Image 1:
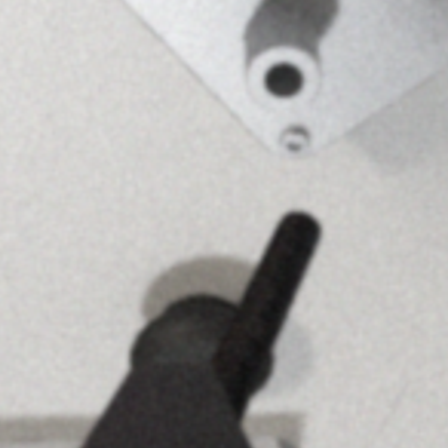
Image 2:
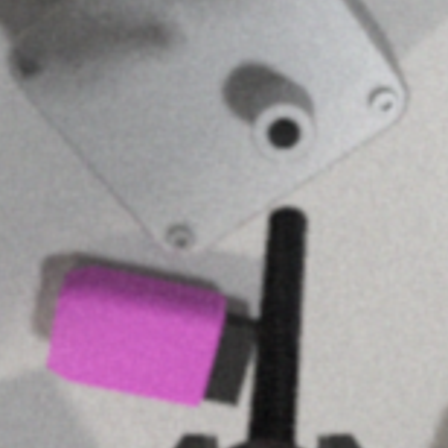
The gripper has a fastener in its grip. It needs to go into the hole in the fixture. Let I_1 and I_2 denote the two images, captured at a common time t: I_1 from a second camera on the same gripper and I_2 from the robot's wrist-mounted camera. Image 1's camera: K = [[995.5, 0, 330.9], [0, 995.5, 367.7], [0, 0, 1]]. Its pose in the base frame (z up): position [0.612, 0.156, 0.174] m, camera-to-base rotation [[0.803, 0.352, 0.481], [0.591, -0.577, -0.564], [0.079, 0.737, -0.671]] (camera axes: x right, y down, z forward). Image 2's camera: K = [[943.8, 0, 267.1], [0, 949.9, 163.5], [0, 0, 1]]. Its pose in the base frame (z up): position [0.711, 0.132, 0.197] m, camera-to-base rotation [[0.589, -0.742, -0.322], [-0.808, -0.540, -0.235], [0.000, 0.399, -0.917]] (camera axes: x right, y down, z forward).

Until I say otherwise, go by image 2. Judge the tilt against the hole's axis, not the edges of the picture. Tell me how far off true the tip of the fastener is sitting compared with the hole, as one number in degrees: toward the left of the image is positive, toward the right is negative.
-5°
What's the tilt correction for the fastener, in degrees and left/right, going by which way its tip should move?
5° left
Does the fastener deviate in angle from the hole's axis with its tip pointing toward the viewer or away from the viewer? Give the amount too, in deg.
Toward, 18°
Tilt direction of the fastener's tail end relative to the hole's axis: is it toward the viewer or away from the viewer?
Away
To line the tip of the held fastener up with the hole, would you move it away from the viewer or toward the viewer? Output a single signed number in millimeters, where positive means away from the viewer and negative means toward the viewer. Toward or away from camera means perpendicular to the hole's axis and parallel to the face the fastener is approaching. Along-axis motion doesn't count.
+0.6
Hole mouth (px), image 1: [283, 80]
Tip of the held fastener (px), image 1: [301, 228]
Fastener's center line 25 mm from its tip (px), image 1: [240, 358]
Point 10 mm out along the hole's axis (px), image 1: [287, 118]
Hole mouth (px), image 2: [283, 133]
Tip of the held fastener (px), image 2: [287, 218]
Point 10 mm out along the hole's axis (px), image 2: [284, 155]
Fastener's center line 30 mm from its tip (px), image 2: [274, 397]
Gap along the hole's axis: 34.3 mm
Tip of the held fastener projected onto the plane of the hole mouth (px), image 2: [284, 130]
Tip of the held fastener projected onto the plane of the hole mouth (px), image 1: [287, 80]
